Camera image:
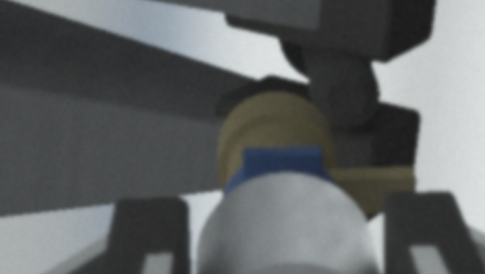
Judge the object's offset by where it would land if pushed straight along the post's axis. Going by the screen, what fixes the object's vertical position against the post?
Bring it higher
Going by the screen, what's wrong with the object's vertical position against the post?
It's low
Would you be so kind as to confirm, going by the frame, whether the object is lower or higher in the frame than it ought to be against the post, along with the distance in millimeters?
Lower, 2.5 mm
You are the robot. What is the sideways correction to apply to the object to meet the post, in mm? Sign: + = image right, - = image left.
+8.1 mm
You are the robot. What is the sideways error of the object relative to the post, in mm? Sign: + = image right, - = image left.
-8.1 mm
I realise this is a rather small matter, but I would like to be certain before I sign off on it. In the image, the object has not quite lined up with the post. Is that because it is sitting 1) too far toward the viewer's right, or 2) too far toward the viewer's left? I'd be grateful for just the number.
2
